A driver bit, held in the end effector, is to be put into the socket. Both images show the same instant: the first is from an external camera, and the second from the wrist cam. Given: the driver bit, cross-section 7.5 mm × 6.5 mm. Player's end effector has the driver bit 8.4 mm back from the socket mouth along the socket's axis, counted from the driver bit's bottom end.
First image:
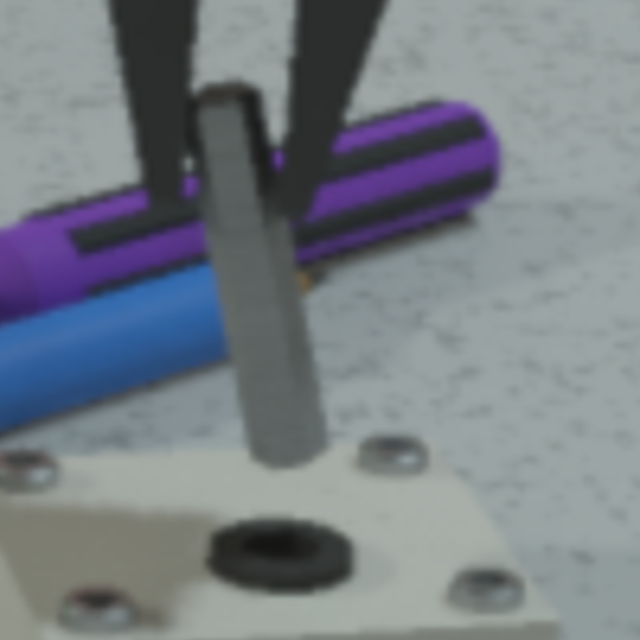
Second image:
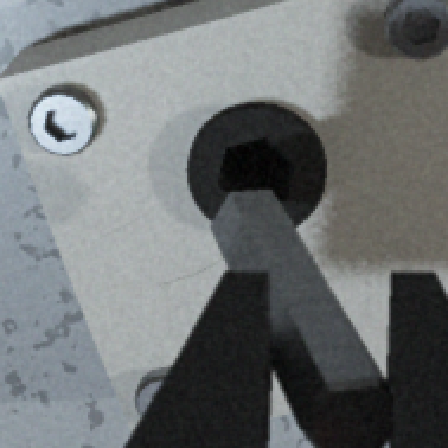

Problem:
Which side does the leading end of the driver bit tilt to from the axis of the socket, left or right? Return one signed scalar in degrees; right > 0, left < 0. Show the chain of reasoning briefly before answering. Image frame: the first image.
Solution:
Leading end at [291, 456]
30 mm back along its center line: [232, 156]
If it were straight, that would be at [316, 153]
The difference has a component of 83.4 px left
At about 11.18 px/mm, that's 83.4 / 11.18 = 7.5 mm
Its tail end leans asin(7.5 / 30) = 14° that way, so its leading end points right
Answer: 14
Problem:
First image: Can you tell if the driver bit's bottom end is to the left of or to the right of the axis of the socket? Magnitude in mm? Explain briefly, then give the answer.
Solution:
Leading end at [291, 456], socket at [282, 545]
Gap along the axis ≈ 8.4 mm
Pushed straight in, it lands at [284, 539]
Its miss has a component of 2.0 px right
Scale that way ≈ 10.94 px/mm
Offset = 2.0 / 10.94 = 0.2 mm
Answer: 0.2 mm right
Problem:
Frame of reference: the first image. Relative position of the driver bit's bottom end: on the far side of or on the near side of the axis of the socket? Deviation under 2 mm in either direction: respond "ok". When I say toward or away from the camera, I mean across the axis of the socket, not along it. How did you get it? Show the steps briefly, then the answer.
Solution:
The first image: leading end at [291, 456], socket at [282, 545]
The second image: leading end at [249, 221], socket at [256, 174]
Let g be the gap along the axis, d the offset away from the first image's camera, and s the offset to the right in the first image
s ≈ 0.2 mm
In the first image it looks 8.2 mm out along the axis: 0.92 g + 0.4 d = 8.2
In the second image it looks 4.4 mm out along the axis: 0.37 g + 0.92 d + 0.15 s = 4.4
Solving: g = 8.3 mm, d = 1.4 mm
Answer: ok
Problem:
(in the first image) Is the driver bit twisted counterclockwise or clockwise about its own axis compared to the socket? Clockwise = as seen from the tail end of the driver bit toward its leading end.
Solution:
clockwise
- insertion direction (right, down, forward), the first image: [-0.12, 0.95, 0.28]
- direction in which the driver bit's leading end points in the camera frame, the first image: [0.13, 0.94, 0.30]
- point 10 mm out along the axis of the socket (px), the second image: [250, 214]
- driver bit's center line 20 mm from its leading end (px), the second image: [299, 318]
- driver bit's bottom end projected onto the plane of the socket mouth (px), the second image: [254, 188]
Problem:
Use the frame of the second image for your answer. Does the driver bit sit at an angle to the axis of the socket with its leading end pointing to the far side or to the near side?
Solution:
far side
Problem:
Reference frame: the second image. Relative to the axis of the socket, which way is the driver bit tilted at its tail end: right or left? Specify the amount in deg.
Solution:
14 deg right
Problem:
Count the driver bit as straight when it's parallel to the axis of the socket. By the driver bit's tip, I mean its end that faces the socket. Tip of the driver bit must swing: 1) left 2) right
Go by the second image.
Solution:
2
